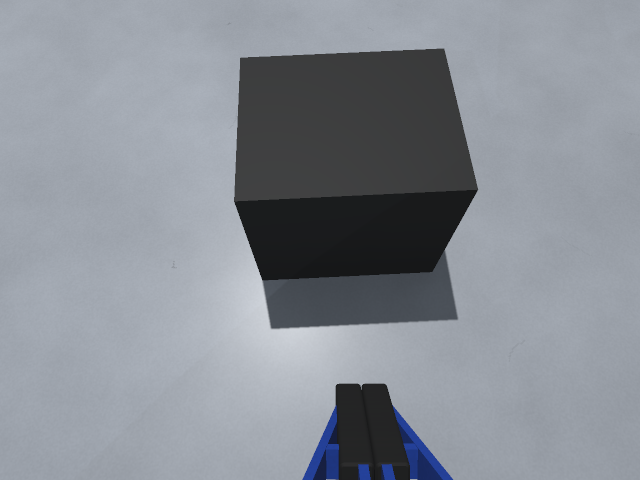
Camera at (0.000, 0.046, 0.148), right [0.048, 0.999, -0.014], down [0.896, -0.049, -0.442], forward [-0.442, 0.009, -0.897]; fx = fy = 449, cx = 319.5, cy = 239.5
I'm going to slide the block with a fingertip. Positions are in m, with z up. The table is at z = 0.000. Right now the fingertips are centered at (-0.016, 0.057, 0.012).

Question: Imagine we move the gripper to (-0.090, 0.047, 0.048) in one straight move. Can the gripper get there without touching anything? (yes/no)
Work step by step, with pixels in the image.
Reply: Path of the gripper's tip: (361, 396) to (311, 114)
Height above the table: 0.012 m to 0.048 m
After 0.044 m, a finger hits the block at (312, 232).
Answer: no

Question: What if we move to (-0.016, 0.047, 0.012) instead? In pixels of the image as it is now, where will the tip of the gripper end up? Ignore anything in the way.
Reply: (326, 398)

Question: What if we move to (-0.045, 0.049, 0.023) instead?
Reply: (325, 290)
